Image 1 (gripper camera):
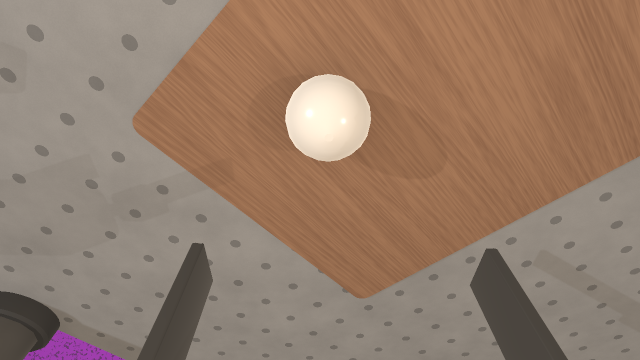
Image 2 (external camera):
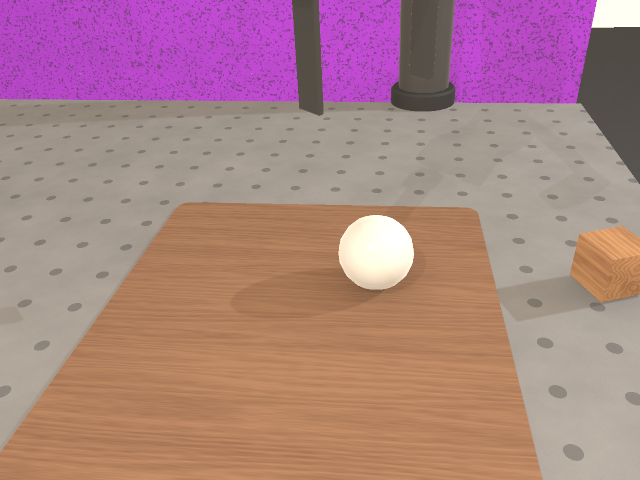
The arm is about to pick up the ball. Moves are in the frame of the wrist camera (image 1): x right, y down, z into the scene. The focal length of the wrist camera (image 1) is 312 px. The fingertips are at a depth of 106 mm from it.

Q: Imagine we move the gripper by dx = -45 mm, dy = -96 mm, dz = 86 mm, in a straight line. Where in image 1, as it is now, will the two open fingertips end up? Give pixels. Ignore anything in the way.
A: (186, 68) and (334, 72)

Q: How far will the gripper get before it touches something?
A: About 108 mm

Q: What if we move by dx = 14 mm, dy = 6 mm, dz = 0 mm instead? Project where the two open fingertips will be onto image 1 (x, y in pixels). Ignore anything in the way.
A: (252, 277) and (518, 282)

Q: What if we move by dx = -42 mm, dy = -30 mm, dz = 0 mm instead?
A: (85, 172) and (353, 178)

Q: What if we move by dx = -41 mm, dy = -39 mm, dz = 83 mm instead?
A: (190, 160) and (340, 163)

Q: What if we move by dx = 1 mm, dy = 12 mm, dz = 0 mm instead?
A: (213, 297) and (479, 301)

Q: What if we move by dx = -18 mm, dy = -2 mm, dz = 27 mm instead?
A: (189, 239) and (402, 243)

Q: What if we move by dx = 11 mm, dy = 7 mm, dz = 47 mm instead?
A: (265, 251) and (449, 254)
